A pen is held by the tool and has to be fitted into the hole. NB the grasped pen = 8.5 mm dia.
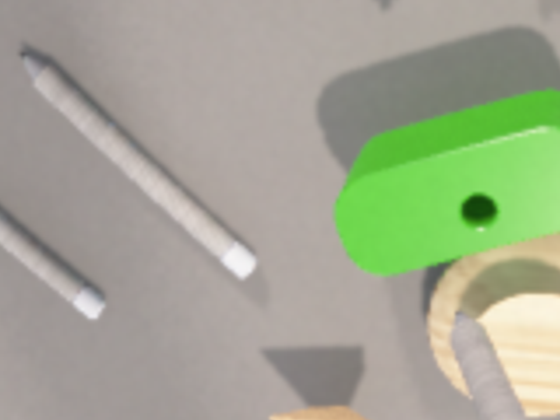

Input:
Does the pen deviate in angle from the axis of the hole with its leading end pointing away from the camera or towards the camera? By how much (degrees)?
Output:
4° away
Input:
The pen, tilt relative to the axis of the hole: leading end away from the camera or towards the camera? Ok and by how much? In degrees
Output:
4° away
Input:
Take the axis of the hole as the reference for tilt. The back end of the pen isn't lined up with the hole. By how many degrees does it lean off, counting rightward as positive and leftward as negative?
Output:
+14°
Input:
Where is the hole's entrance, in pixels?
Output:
(478, 212)
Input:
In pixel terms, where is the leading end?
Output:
(457, 311)
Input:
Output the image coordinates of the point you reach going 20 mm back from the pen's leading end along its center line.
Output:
(475, 355)
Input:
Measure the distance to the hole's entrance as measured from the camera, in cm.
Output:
24.8 cm
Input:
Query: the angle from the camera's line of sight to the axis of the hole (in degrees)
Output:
24
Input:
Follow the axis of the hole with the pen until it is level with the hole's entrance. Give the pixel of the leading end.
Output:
(470, 213)
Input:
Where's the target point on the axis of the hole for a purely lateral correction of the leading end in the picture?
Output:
(467, 309)
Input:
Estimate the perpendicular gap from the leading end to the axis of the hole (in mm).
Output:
2.4
